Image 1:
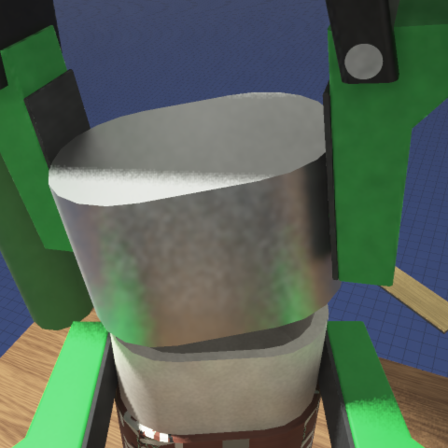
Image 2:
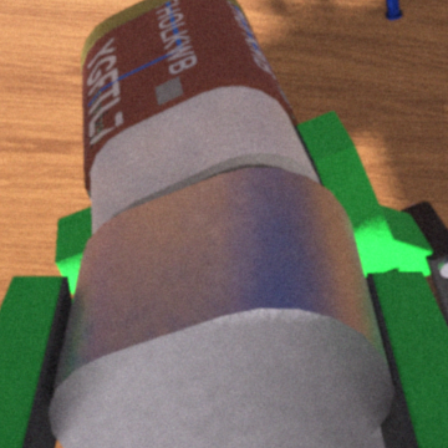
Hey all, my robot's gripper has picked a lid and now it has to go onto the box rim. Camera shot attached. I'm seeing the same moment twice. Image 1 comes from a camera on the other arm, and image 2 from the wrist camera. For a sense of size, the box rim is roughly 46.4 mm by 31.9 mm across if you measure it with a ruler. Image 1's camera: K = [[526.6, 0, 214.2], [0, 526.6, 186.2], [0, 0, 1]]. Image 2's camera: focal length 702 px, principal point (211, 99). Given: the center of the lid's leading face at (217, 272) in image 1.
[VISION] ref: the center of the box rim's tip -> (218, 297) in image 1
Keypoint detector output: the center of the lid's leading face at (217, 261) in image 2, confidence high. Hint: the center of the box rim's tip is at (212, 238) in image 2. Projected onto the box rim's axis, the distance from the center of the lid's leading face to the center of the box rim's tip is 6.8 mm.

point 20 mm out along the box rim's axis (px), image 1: (218, 223)
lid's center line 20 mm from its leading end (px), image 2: (218, 351)

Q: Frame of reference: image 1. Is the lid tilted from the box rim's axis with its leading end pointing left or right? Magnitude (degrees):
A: right, 9 degrees

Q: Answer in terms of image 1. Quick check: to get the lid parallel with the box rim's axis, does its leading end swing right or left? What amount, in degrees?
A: left, 9 degrees

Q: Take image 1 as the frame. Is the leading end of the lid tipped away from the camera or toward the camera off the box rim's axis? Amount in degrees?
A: toward, 3 degrees

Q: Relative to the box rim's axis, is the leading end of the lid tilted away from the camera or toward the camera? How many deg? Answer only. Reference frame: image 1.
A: toward, 3 degrees
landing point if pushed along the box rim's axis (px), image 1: (217, 295)
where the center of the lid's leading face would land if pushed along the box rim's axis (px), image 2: (211, 236)
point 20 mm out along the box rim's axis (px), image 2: (232, 319)

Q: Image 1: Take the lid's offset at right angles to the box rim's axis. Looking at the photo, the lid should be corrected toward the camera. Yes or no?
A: Yes

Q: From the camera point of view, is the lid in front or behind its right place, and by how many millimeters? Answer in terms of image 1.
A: Behind, 0.6 mm
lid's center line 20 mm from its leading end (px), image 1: (201, 190)
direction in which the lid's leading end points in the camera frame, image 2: [0.00, -0.52, 0.85]

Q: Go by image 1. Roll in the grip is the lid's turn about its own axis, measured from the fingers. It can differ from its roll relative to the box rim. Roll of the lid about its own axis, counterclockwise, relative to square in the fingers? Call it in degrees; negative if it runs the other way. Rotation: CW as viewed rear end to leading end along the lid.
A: 25

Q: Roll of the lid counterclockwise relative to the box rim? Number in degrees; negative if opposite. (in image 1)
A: 2

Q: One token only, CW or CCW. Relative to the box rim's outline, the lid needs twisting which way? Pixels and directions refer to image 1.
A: CW
